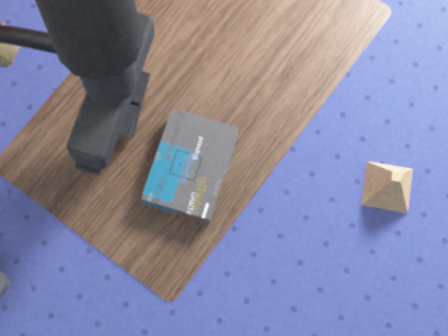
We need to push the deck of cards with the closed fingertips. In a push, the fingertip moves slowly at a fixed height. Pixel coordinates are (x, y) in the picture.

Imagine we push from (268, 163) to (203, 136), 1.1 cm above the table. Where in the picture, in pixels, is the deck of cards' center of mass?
(190, 165)

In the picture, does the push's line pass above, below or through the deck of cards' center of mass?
Above it

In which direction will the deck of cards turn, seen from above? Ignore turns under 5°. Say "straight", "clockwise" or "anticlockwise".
anticlockwise
